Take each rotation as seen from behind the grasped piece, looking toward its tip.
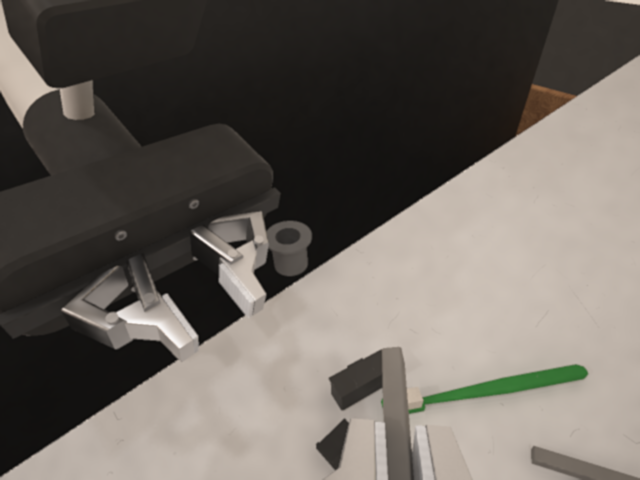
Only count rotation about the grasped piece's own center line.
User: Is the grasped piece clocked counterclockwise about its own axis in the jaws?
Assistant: Yes
